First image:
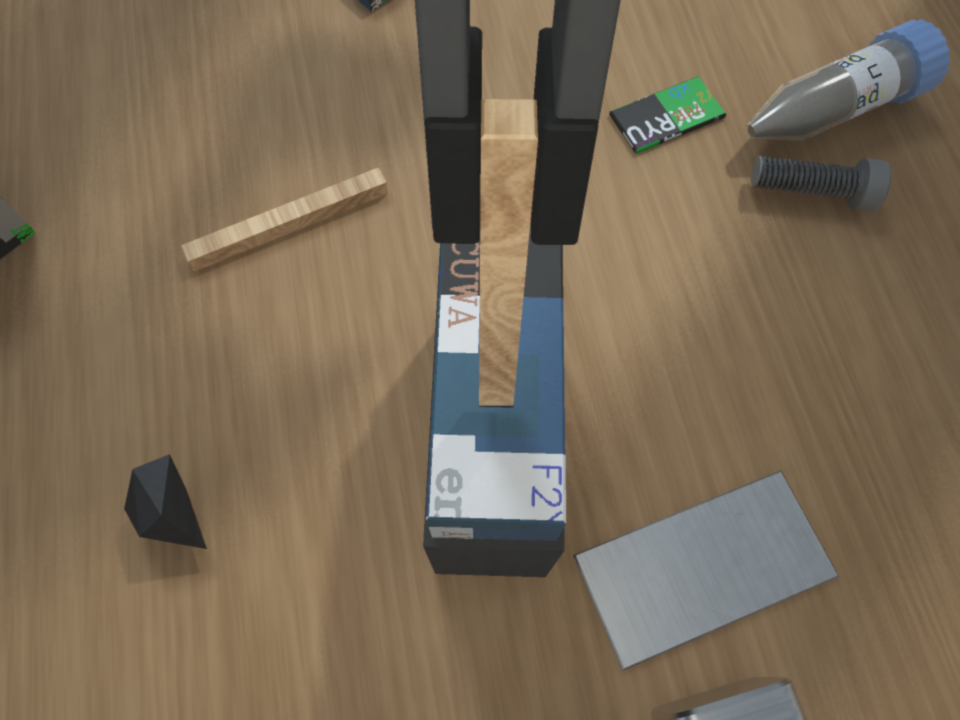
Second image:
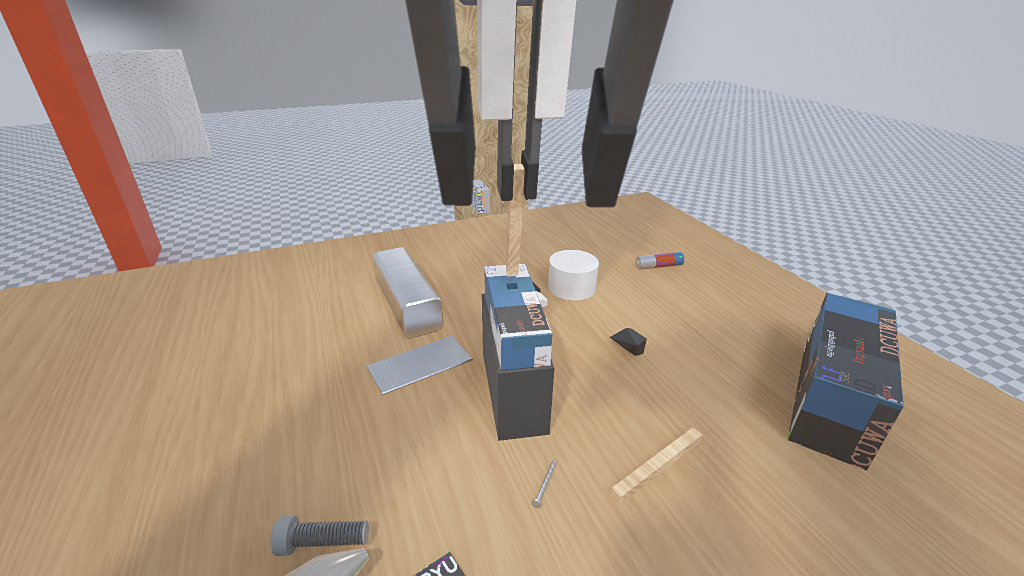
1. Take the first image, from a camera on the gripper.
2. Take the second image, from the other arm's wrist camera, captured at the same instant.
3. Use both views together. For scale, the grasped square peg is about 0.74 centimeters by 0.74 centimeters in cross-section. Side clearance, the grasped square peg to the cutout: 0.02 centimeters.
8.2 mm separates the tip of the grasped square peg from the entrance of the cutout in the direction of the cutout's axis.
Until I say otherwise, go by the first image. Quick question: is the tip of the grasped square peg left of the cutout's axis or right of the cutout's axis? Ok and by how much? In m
0.000 m
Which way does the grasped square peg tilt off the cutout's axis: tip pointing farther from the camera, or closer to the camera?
closer
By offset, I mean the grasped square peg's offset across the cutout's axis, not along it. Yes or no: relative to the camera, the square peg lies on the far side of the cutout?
No
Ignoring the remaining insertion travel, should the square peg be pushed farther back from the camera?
Yes.
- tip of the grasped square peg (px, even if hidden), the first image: (496,391)
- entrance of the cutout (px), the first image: (496,390)
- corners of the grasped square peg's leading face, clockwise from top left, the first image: (481,378), (510,378), (511,404), (481,404)
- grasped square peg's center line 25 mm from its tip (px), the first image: (499,330)
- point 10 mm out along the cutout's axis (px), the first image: (497,375)
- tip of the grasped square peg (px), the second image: (512,273)
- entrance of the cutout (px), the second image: (512,285)
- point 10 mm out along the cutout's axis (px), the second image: (512,273)
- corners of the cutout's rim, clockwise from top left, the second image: (505,283), (517,282), (518,288), (507,289)
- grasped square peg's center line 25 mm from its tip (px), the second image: (513,242)
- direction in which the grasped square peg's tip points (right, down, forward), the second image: [-0.04, 0.78, 0.63]
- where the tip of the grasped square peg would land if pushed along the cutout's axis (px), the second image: (511,283)
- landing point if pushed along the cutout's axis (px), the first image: (495,403)
